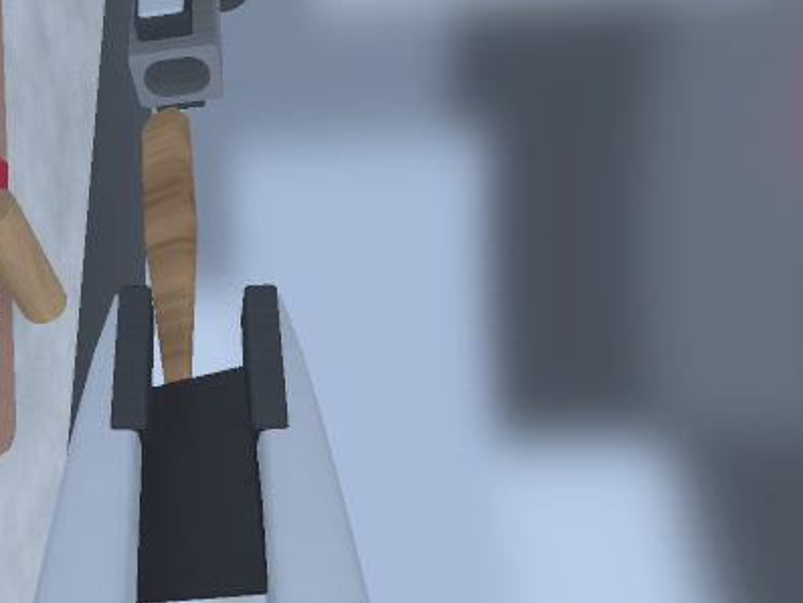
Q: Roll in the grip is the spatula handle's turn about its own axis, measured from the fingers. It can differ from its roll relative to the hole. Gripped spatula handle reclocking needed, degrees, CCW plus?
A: -27°
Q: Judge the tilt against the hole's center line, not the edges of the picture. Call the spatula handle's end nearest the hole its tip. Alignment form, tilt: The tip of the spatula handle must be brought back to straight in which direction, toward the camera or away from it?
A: The tip must be brought back 4° away from the camera.
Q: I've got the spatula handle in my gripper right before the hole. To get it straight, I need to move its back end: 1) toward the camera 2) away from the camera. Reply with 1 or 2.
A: 1
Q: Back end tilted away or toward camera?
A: away
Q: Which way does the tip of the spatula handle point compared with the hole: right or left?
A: Left
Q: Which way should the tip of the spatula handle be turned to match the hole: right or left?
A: Right
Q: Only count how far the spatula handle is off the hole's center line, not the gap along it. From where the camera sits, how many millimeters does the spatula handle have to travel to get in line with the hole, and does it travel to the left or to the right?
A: 2.8 mm, to the right
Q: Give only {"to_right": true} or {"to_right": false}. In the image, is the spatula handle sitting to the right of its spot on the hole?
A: {"to_right": false}
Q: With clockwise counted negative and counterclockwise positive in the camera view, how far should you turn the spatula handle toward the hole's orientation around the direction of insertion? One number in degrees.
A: -18°
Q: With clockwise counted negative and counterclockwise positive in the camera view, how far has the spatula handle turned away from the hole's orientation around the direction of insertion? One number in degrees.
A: +18°
